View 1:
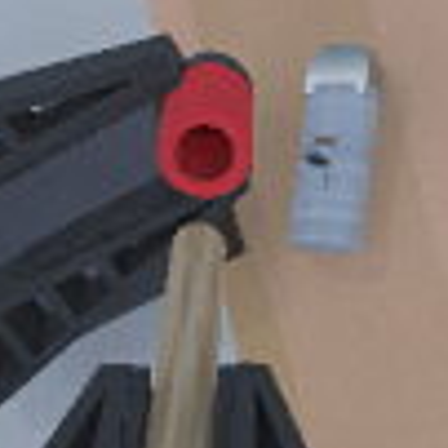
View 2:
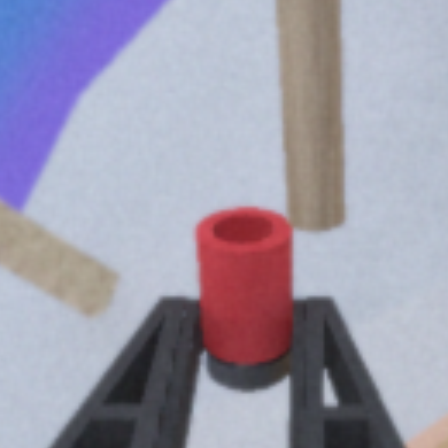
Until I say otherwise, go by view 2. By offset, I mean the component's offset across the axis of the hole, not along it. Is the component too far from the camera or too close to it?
Too close to the camera, by 7.4 mm.
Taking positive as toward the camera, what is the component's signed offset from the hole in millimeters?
+7.4 mm
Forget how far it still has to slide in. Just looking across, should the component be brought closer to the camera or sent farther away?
farther away
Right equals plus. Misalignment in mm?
9.7 mm
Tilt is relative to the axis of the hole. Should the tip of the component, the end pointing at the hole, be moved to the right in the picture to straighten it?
No
